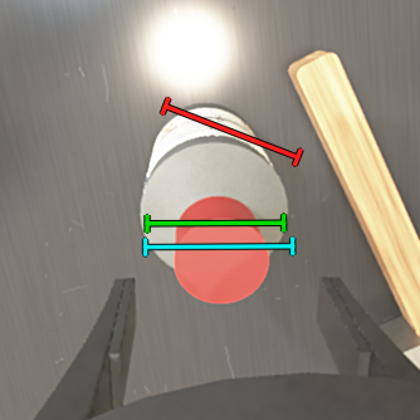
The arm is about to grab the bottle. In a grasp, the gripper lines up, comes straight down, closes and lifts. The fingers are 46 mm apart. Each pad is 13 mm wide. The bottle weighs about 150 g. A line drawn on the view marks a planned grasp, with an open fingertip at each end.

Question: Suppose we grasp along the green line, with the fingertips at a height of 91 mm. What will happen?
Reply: It's held firmly, and lifts cleanly.
